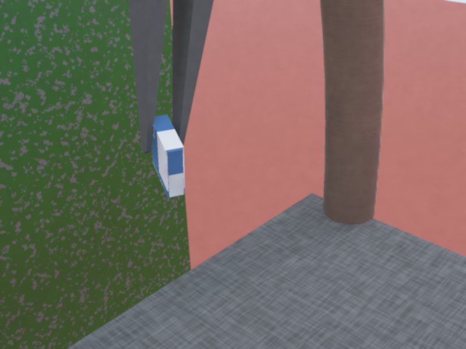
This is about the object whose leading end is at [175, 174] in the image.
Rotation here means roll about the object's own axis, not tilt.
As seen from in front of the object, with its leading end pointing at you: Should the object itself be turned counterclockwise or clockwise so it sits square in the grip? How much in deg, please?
clockwise, 22 degrees

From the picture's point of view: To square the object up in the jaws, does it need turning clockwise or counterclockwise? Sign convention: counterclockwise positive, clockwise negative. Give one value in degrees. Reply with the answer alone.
-22

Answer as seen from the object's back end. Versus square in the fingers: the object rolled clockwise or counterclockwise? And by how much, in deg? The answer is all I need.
clockwise, 22 degrees
